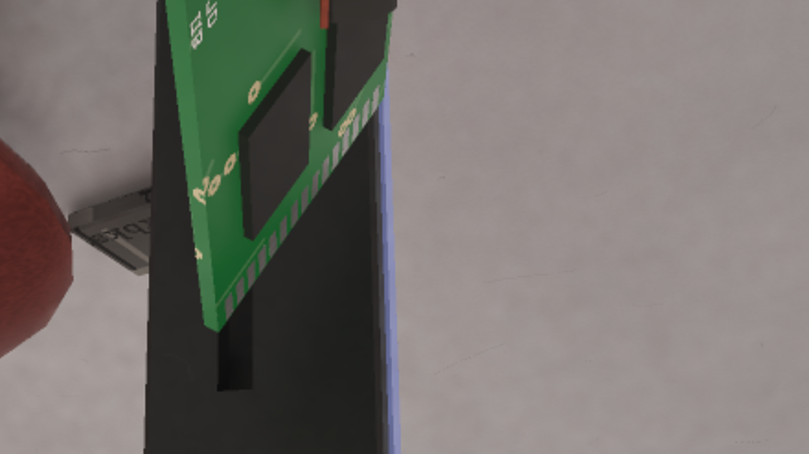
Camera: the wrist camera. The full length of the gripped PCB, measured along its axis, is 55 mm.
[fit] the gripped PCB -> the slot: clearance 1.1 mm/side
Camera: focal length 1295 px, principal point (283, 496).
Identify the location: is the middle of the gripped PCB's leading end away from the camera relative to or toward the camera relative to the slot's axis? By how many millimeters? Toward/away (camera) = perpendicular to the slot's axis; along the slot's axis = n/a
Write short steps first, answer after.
Tip at (297, 208), slot at (236, 240)
Gap along the axis ≈ 7.4 mm
Pushed straight in, it lands at (307, 244)
Its miss has a component of 26.2 px toward the camera
Scale that way ≈ 8.36 px/mm
Offset = 26.2 / 8.36 = 3.1 mm
Answer: toward, 3.1 mm
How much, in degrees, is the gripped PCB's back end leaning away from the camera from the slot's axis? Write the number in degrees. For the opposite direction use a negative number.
2
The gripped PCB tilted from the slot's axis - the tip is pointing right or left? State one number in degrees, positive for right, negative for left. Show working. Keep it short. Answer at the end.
Tip at (297, 208)
20 mm back along its center line: (299, 74)
If it were straight, that would be at (264, 91)
The difference has a component of 38.2 px right
At about 11.76 px/mm, that's 38.2 / 11.76 = 3.2 mm
Its back end leans asin(3.2 / 20) = 9° that way, so its tip points left
Answer: -9
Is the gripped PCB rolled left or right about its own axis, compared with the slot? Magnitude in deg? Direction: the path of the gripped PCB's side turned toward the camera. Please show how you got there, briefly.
Across its tip, its midline runs from (290, 205) to (304, 212)
Matched to the slot, that would run from (289, 208) to (305, 208)
So it's rolled about 31° left
Answer: left, 31°
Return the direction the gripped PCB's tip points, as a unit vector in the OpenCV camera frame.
[0.00, 0.37, 0.93]
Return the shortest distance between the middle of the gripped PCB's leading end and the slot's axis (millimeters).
7.7 mm
